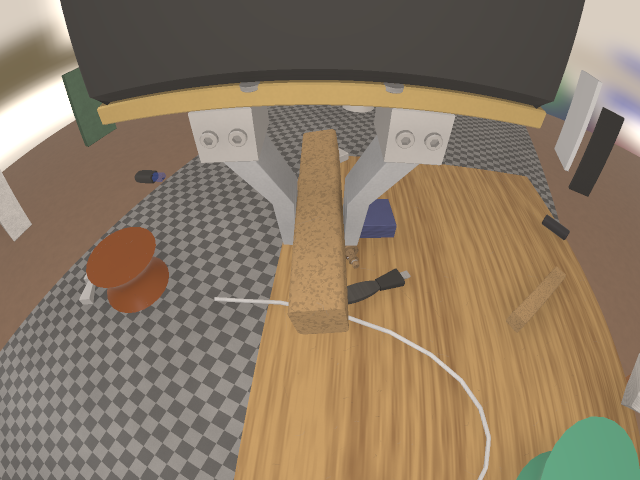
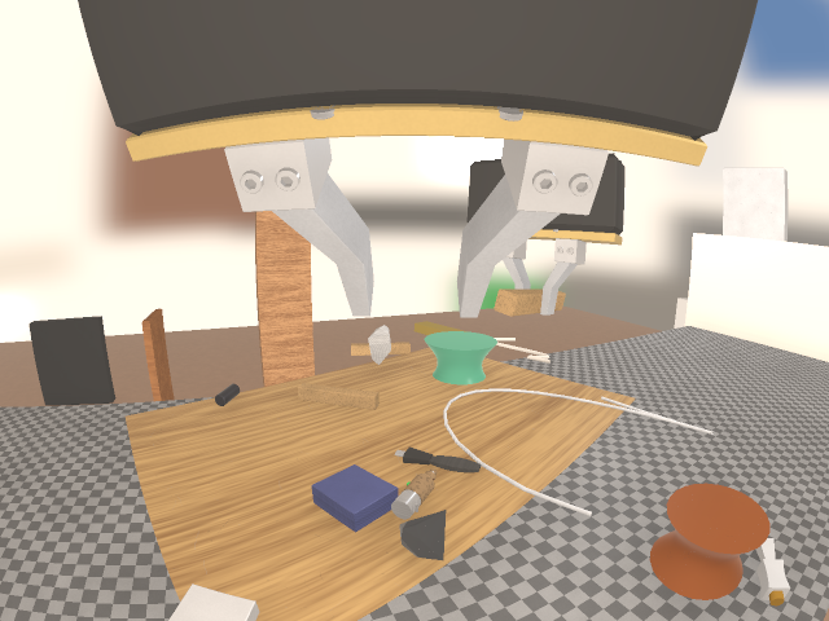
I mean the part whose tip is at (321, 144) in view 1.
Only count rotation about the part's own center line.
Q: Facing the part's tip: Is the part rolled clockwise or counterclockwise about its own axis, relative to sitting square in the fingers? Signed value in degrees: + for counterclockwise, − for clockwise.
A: -9.7

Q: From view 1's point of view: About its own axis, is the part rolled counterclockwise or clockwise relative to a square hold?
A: Counterclockwise

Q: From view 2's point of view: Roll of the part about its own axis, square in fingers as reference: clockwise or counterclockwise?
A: Clockwise
